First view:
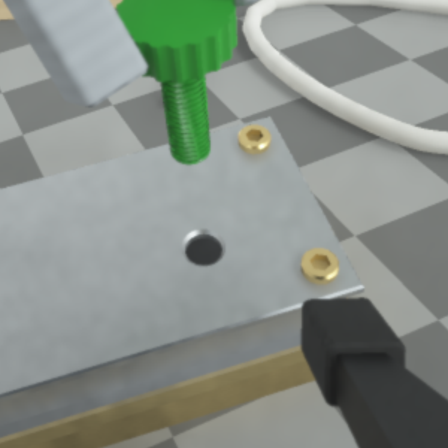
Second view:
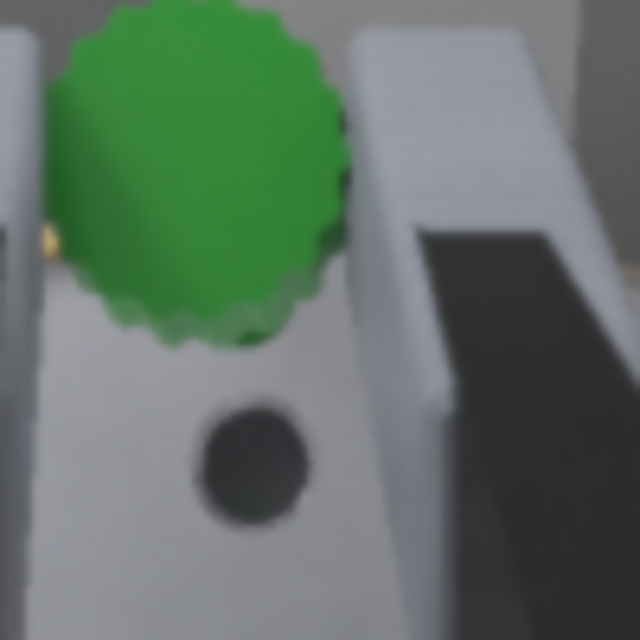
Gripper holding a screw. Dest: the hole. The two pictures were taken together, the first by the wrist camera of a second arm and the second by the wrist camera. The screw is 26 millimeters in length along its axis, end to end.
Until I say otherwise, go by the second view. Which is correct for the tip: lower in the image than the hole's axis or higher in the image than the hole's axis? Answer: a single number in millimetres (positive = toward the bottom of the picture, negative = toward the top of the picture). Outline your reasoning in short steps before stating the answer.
Tip at [242, 289], hole at [253, 462]
Gap along the axis ≈ 29.6 mm
Pushed straight in, it lands at [298, 424]
Its miss has a component of 36.5 px toward the top of the picture
Scale that way ≈ 18.33 px/mm
Offset = 36.5 / 18.33 = 2.0 mm
Answer: -2.0
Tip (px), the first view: [190, 150]
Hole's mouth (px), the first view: [203, 247]
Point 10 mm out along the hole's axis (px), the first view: [201, 213]
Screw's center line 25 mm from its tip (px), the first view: [175, 12]
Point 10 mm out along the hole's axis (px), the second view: [234, 422]
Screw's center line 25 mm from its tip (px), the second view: [191, 154]
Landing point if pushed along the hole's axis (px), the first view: [197, 263]
